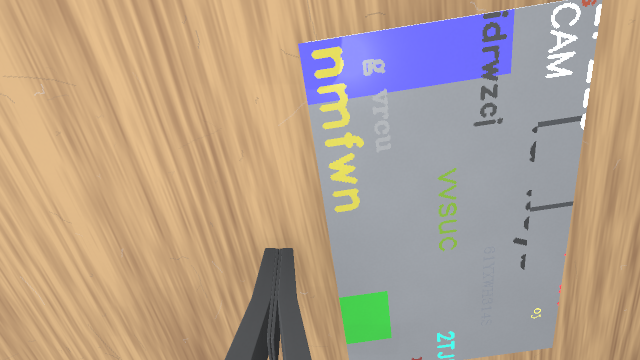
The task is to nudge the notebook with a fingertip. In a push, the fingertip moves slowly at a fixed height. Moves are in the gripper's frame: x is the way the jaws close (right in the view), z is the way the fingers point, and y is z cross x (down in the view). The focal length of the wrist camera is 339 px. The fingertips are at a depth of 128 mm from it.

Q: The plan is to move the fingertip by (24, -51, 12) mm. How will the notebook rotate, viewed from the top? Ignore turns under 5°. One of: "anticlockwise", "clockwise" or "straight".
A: clockwise

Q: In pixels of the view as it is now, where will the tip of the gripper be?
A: (350, 132)

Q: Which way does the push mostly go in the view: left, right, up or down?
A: up
